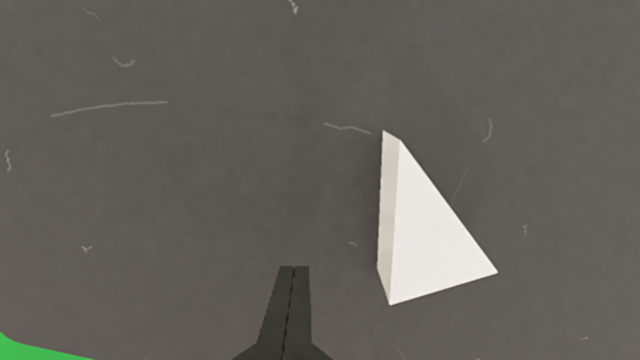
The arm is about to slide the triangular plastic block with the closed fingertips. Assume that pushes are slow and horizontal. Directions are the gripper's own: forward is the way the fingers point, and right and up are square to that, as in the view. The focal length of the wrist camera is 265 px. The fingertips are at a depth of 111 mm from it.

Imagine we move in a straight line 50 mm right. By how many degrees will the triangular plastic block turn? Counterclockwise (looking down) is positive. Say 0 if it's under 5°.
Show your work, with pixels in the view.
The push goes from (295, 280) to (412, 281).
In the view, it goes mostly right.
The center of mass is at (418, 230). Projected to the push's height, it's at (425, 239).
The push's line passes below the center of mass.
Pushing right, below the center of mass, turns it counterclockwise.
Answer: 26
